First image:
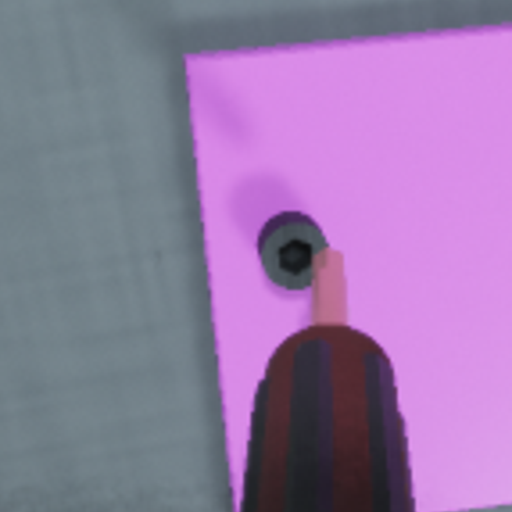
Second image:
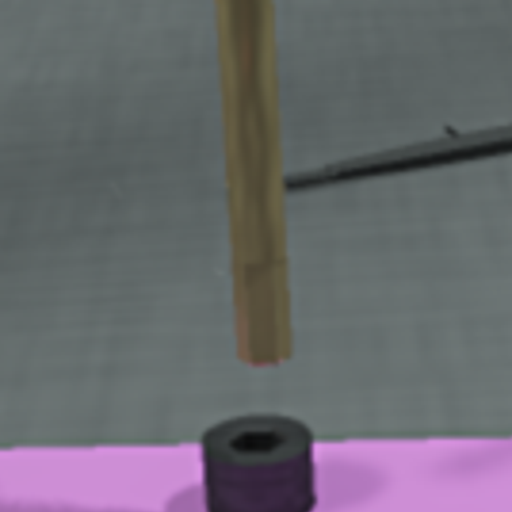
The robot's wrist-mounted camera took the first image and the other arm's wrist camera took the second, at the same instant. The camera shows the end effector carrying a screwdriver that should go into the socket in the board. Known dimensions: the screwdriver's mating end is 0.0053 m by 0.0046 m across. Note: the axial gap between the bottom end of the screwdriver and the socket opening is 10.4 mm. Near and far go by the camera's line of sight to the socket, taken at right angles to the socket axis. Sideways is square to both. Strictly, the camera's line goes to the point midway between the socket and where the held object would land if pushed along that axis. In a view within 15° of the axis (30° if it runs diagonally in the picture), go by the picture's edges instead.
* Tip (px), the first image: [329, 262]
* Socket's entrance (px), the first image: [296, 256]
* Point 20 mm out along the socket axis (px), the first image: [313, 296]
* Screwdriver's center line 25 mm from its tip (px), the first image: [329, 320]
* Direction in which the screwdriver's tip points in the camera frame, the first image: [0.00, -0.41, 0.91]
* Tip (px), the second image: [265, 360]
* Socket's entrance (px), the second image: [256, 439]
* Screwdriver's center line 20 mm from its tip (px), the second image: [253, 149]
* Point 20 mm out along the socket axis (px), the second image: [242, 250]
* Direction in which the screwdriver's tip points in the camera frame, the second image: [0.08, 0.94, 0.34]
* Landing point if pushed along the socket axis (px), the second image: [271, 457]
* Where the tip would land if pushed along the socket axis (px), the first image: [319, 243]
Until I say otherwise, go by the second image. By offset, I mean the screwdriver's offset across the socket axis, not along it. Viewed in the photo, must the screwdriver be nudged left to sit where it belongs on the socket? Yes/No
Yes
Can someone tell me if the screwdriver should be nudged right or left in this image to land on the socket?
It should be nudged left.
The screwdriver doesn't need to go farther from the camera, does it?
Yes, it does.
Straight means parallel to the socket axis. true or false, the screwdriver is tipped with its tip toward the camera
true
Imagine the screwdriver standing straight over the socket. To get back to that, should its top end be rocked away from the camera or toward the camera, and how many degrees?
Toward the camera, 9 degrees.
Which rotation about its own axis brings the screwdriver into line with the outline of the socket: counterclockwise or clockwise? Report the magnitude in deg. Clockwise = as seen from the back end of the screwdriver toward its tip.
Clockwise, 3 deg
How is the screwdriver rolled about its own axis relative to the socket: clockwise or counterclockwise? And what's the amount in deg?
Counterclockwise, 3 deg
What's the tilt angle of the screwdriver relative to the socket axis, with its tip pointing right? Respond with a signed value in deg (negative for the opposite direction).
-1
